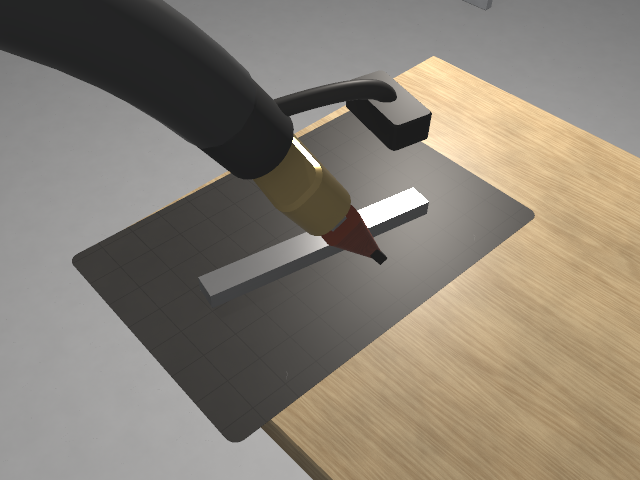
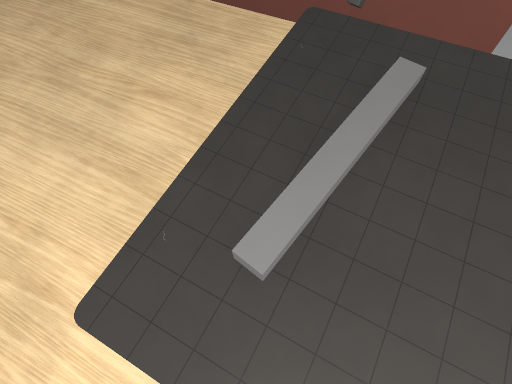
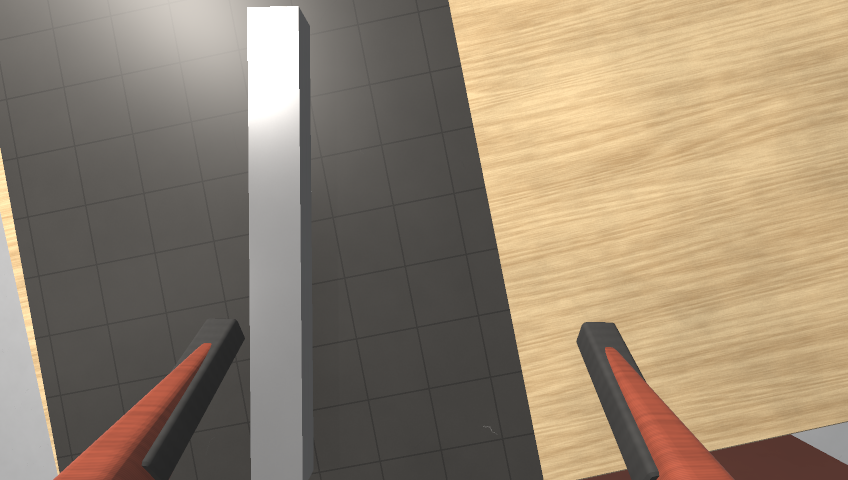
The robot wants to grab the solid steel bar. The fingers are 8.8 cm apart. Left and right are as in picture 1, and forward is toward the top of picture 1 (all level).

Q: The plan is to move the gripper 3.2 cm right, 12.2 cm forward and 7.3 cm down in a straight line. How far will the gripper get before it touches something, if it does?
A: All the way
